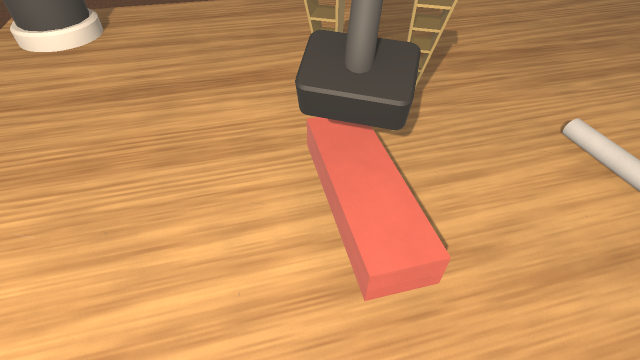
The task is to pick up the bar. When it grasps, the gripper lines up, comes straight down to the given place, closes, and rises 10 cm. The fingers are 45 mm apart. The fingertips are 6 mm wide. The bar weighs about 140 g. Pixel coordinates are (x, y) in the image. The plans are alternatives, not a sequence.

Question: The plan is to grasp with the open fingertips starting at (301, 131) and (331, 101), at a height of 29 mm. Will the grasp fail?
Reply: Yes.

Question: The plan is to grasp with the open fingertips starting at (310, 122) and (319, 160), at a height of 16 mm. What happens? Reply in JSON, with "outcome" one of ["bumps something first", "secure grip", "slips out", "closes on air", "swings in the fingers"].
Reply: {"outcome": "bumps something first"}
